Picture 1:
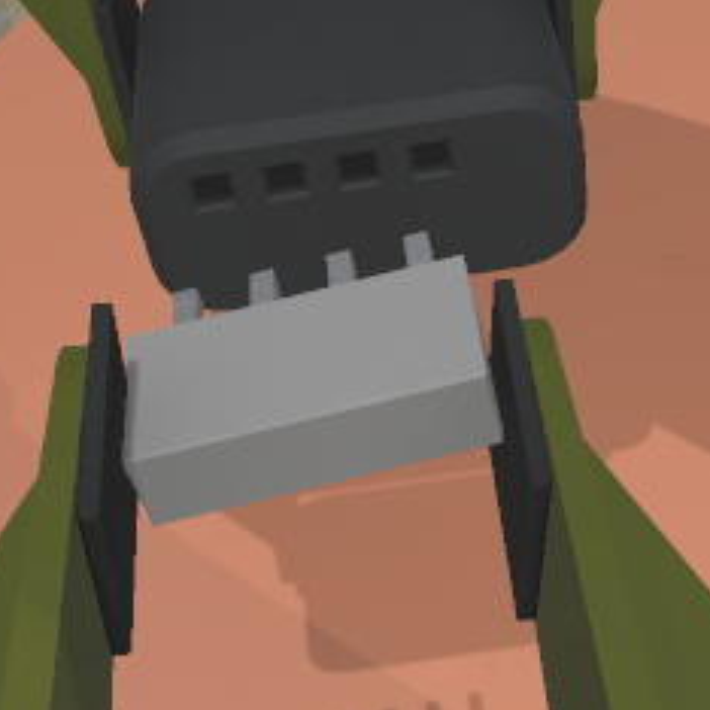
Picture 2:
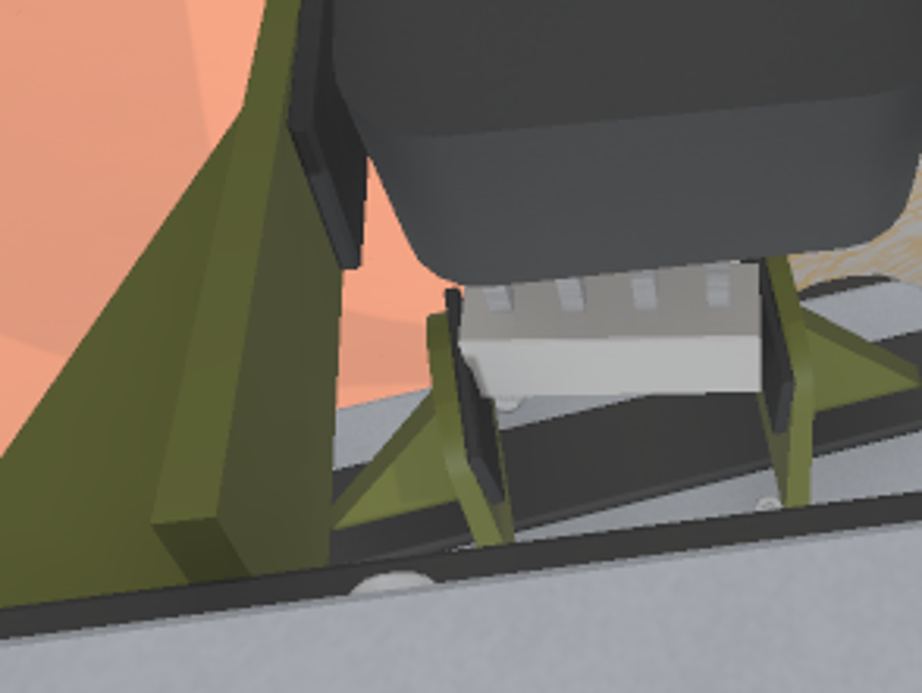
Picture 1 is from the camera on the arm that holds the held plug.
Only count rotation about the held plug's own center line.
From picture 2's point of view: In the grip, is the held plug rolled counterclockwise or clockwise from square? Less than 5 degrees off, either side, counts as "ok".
clockwise
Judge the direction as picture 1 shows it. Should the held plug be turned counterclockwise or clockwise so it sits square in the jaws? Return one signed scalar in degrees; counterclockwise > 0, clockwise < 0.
-13
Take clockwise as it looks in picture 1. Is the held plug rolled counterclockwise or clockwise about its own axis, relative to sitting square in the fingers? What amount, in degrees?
counterclockwise, 13 degrees
